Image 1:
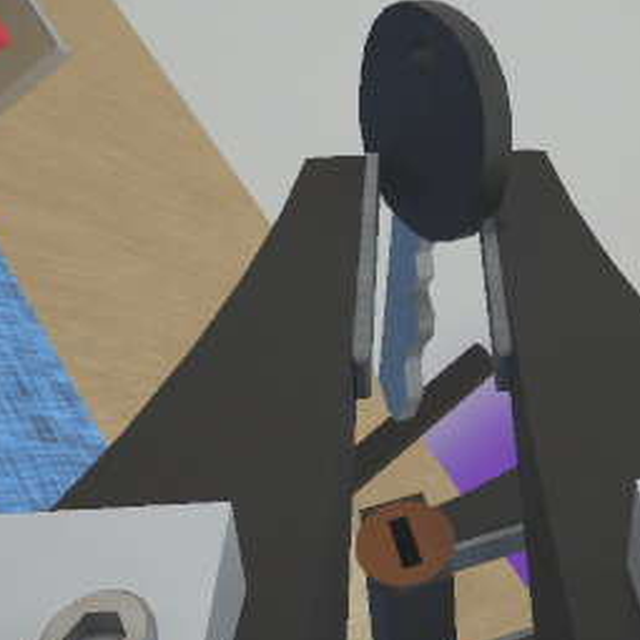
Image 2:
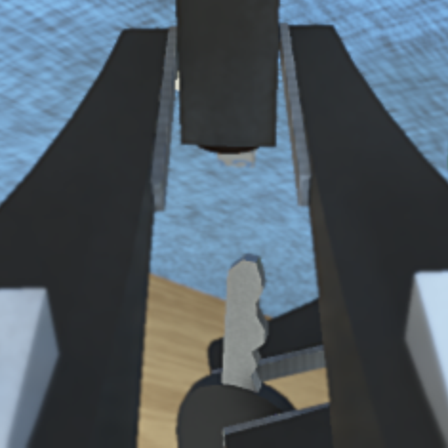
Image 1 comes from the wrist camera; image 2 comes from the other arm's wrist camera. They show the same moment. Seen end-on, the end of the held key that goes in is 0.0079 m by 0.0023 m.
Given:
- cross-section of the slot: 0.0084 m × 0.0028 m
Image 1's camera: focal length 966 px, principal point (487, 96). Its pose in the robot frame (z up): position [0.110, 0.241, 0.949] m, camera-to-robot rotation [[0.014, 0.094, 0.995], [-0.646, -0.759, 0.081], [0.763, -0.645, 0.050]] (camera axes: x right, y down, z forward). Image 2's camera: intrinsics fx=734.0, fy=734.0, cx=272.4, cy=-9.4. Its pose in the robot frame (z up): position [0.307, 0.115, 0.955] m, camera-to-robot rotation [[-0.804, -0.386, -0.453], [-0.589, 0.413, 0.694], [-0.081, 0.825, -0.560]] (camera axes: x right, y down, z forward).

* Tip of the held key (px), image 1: (400, 413)
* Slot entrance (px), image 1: (404, 541)
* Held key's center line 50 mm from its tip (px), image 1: (437, 28)
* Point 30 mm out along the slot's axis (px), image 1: (393, 374)
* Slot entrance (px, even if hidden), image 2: (230, 129)
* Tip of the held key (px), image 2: (251, 257)
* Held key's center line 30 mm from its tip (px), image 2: (243, 397)
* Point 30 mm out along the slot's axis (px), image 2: (231, 271)
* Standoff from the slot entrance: 27 mm
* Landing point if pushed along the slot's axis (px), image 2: (252, 129)
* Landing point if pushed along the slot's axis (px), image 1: (410, 563)

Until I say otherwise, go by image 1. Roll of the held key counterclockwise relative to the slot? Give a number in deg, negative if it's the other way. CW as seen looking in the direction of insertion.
15.4

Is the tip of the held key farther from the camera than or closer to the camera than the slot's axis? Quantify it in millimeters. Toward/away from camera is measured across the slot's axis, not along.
Closer, 4 mm

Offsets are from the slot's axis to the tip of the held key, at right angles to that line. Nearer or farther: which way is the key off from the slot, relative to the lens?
Nearer

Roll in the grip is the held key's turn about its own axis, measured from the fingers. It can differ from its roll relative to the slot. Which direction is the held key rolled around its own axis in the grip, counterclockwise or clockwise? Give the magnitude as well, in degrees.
Counterclockwise, 31.0°

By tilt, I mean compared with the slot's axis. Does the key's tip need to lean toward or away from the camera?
It needs to lean away from the camera.

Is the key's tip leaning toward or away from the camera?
It's leaning toward the camera.
